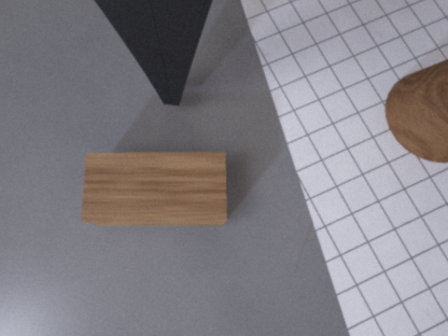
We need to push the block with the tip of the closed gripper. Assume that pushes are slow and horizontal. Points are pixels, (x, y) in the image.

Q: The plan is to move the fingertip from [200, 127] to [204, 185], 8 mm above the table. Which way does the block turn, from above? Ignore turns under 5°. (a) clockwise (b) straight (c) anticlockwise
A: a
